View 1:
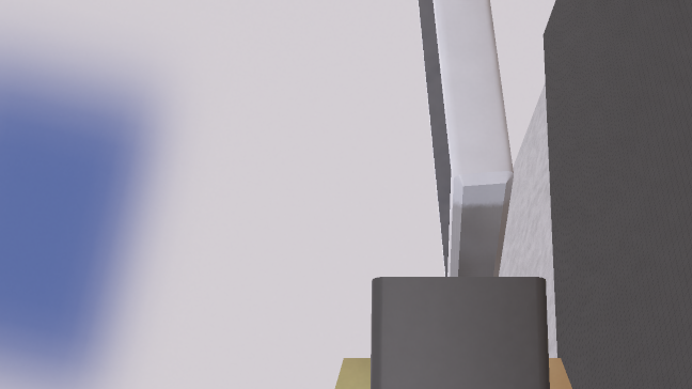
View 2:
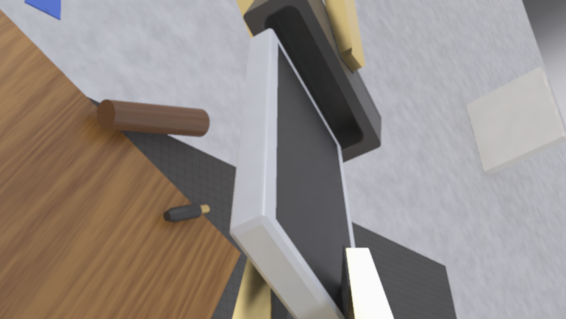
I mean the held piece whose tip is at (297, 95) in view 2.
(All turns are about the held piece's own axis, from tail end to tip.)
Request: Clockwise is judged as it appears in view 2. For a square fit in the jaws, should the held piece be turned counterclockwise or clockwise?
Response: Clockwise
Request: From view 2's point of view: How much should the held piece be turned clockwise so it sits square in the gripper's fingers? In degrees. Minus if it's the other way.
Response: +29
